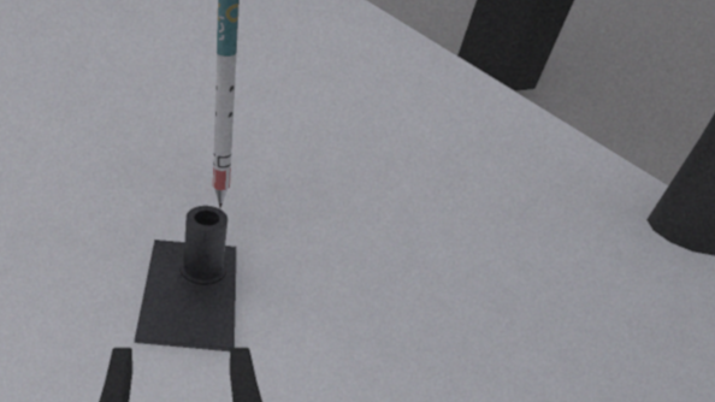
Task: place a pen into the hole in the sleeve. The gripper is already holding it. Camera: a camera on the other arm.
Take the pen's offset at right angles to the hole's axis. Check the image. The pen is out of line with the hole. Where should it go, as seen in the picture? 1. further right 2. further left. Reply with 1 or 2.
2

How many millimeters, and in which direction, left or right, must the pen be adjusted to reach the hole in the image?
5.9 mm, left

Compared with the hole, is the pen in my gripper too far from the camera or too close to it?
It's too far from the camera.

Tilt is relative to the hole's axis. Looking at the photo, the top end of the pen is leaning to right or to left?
left

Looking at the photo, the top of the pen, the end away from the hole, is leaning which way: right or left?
left
